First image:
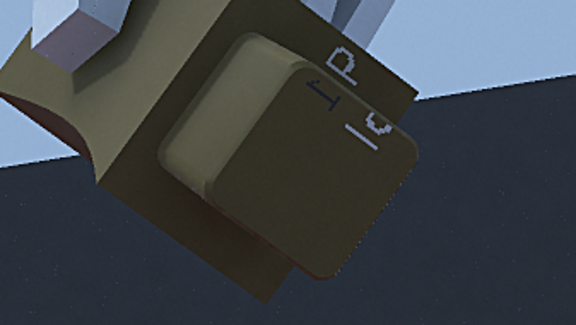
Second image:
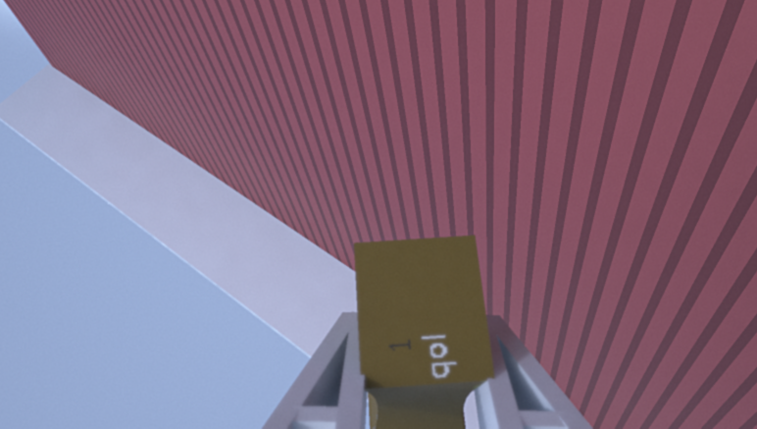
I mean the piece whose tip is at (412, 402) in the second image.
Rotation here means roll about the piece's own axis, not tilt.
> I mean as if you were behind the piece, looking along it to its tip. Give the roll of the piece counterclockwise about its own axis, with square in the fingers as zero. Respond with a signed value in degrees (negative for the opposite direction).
+5
